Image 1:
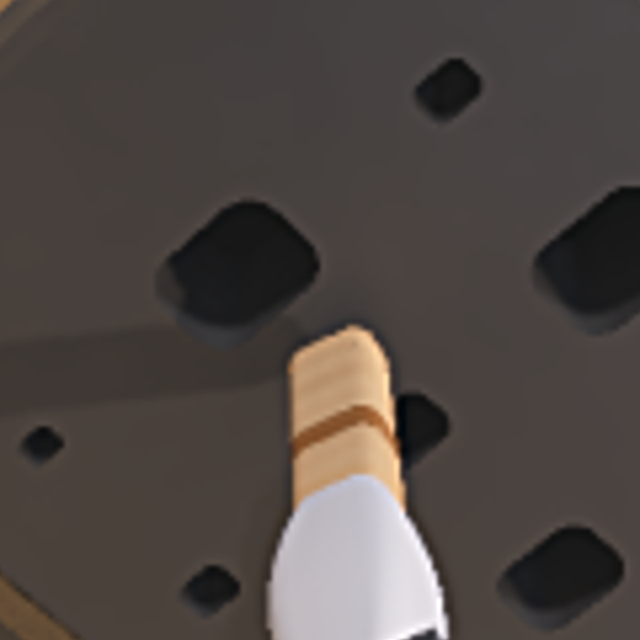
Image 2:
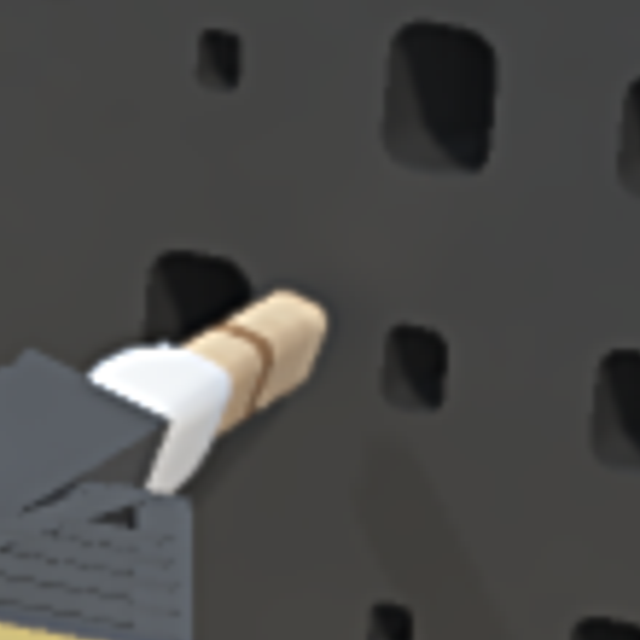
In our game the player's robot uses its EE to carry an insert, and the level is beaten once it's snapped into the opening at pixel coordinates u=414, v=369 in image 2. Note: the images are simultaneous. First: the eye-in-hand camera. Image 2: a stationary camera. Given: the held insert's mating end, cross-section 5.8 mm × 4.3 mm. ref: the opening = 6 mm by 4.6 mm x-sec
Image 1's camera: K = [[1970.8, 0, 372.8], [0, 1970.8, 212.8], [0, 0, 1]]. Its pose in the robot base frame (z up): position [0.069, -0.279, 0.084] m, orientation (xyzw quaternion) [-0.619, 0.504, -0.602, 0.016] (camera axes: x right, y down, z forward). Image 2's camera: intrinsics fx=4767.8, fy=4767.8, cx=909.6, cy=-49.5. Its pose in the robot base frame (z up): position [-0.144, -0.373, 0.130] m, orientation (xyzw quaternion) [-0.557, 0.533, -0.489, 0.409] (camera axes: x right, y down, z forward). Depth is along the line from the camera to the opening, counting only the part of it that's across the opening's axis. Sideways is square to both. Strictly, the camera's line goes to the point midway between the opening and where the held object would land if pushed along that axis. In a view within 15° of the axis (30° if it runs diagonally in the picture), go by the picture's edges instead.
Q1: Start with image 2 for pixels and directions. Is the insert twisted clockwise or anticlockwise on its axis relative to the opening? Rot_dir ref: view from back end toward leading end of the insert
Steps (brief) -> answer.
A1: Across its leading end, its midline runs from [259, 323] to [317, 352]
Matched to the opening, that would run from [257, 332] to [319, 343]
So it's rolled about 16° clockwise
Final answer: clockwise
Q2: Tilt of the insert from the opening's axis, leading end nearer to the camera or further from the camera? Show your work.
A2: If it were straight, the insert would be seen about 28° from end-on
It's seen about 25° from end-on
Its back end leans 28 - 25 = 3° nearer to the camera, so its leading end points further from the camera
Final answer: further
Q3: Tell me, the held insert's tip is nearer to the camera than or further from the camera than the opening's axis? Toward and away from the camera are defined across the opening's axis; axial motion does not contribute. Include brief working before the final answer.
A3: Image 2: leading end at [288, 338], opening at [414, 369]
Image 1: leading end at [337, 365], opening at [404, 432]
Let g be the gap along the axis, d the offset away from image 2's camera, and s the offset downward in image 2
s ≈ -5.9 mm
In image 2 it looks 6.0 mm out along the axis: 0.45 g + 0.89 d + 0.02 s = 6.0
In image 1 it looks -4.4 mm out along the axis: 0.5 g - 0.17 d + 0.85 s = -4.4
Solving: g = 3.0 mm, d = 5.3 mm
Final answer: further
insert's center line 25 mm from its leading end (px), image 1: [356, 605]
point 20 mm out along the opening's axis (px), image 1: [409, 610]
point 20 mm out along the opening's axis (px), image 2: [287, 444]
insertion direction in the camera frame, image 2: [0.29, -0.15, 0.94]
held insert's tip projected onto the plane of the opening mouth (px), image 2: [308, 327]
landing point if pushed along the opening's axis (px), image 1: [338, 343]
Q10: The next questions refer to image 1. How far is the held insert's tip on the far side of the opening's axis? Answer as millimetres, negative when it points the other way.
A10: -6.7
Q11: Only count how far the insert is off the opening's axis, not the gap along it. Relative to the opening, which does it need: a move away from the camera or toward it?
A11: away
